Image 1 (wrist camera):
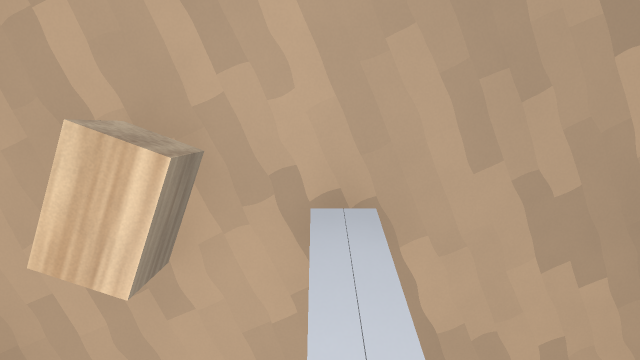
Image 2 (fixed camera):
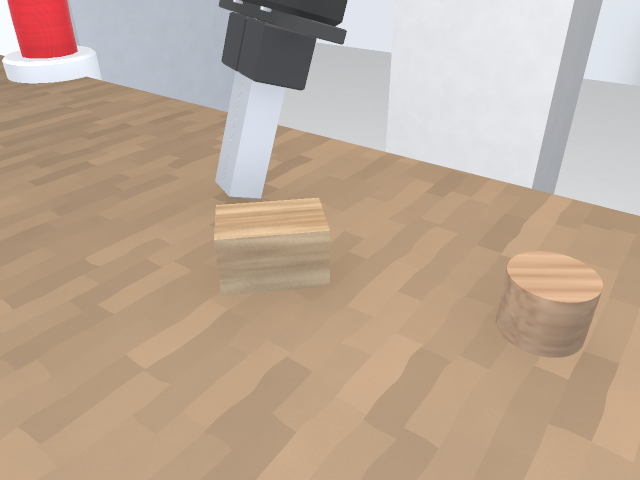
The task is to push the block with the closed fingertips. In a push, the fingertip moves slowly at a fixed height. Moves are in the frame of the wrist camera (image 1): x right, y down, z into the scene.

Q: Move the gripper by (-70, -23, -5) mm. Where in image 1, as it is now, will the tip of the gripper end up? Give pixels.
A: (135, 163)

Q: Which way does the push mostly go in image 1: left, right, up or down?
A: left

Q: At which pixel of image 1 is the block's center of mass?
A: (125, 203)

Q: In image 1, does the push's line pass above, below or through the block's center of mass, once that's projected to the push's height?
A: Above it

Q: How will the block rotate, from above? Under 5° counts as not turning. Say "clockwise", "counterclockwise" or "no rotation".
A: counterclockwise

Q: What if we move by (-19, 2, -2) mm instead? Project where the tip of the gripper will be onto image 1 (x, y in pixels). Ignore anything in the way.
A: (287, 236)
